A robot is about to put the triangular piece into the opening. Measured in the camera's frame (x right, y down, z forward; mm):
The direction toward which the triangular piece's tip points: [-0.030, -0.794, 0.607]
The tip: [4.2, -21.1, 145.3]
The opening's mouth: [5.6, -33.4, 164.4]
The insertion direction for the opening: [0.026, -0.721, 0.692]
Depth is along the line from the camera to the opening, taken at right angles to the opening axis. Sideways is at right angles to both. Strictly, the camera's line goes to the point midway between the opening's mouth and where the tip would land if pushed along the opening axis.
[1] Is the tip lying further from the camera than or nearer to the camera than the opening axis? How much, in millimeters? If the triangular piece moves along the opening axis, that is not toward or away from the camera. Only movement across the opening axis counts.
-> nearer, 5.3 mm
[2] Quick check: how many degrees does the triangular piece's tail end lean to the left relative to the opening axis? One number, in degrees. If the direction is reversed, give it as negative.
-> -3.1
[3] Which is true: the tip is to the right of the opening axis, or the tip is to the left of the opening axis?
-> left
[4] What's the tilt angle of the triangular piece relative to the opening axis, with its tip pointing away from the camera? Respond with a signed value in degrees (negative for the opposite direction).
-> -6.5
